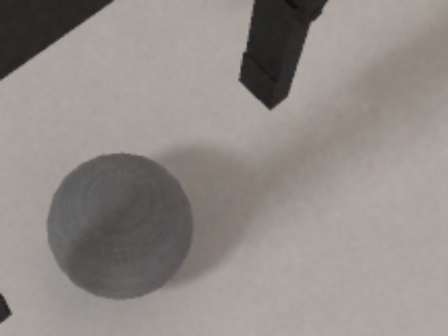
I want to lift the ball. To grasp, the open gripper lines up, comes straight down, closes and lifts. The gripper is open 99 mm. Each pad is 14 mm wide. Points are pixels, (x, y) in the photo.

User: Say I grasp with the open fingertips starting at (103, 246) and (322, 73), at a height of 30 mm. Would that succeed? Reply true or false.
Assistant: false
